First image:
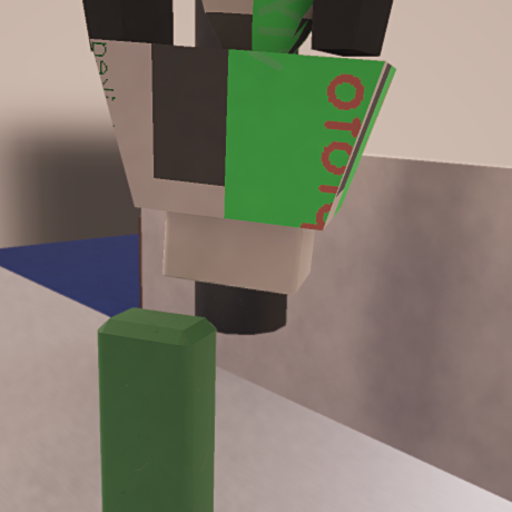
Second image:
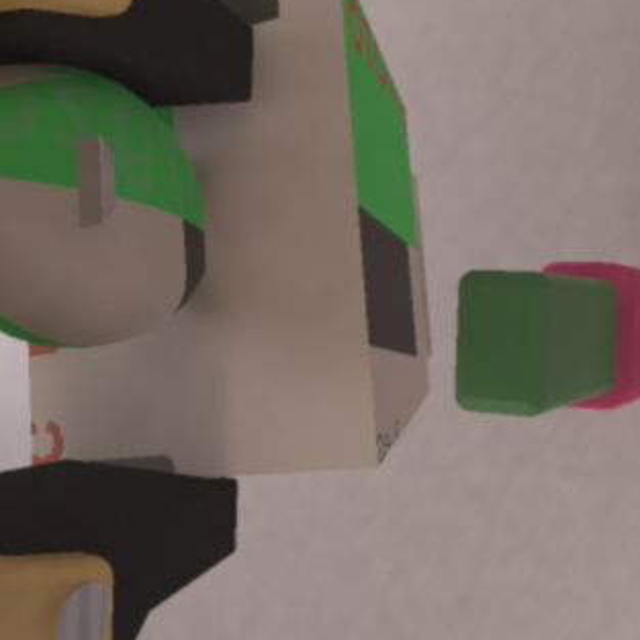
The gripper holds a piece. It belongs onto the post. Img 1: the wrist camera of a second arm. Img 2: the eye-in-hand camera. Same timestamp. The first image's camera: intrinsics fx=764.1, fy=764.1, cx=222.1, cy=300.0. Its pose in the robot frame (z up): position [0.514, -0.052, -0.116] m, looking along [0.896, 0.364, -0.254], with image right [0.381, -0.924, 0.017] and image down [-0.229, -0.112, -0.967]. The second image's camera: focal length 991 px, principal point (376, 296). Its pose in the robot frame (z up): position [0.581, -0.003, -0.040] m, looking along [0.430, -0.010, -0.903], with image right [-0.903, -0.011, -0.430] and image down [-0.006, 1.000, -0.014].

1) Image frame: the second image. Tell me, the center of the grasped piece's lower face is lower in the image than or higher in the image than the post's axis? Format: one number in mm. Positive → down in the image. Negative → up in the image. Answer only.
-8
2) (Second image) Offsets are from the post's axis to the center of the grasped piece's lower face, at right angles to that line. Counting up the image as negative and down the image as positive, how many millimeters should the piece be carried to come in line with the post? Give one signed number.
+8 mm
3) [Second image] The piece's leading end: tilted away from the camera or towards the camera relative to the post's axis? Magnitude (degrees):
0°
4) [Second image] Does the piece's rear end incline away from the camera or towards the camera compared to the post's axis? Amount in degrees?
0°
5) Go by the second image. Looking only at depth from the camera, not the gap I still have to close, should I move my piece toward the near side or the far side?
Toward the near side.
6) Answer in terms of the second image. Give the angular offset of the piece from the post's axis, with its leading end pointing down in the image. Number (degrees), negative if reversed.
4
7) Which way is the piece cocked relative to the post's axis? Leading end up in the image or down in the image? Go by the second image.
Down
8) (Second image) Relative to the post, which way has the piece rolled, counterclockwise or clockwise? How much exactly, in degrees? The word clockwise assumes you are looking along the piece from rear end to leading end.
Counterclockwise, 9°
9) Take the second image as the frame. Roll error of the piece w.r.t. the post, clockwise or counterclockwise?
Counterclockwise
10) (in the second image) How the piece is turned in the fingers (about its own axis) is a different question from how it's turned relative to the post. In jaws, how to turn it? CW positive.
+9°
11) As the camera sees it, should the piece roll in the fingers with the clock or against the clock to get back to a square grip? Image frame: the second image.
with the clock
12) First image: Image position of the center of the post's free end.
(157, 318)
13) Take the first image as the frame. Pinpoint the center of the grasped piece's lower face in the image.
(238, 274)
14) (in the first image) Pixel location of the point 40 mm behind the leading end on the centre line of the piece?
(260, 28)
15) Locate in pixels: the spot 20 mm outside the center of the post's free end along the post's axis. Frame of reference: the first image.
(156, 192)
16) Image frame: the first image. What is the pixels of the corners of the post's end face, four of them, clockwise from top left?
(108, 318), (133, 307), (205, 317), (183, 330)
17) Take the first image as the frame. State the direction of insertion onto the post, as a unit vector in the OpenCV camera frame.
[-0.02, 0.97, 0.25]
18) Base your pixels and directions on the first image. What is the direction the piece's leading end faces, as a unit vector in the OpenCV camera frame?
[-0.08, 0.96, 0.28]
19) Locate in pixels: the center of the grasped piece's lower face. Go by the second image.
(360, 275)
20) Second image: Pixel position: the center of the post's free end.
(496, 342)
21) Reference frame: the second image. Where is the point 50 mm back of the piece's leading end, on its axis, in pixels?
(61, 206)
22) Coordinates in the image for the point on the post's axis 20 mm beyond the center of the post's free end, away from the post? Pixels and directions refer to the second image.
(431, 348)
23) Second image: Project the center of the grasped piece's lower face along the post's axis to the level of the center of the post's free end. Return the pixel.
(377, 276)
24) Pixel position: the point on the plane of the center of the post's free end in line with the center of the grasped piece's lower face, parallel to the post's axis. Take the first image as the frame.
(238, 301)
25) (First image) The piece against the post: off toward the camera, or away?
away
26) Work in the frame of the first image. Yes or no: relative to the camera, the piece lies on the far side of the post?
Yes
